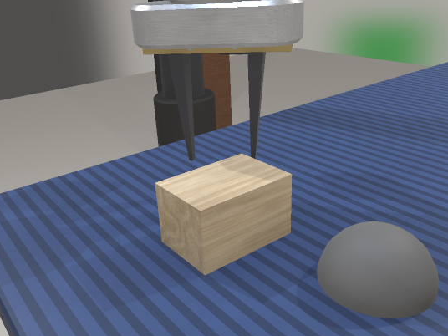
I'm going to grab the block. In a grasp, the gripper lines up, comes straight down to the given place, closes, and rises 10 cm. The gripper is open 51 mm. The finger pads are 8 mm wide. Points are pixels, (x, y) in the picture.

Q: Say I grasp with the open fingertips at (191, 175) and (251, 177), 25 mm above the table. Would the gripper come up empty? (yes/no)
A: yes
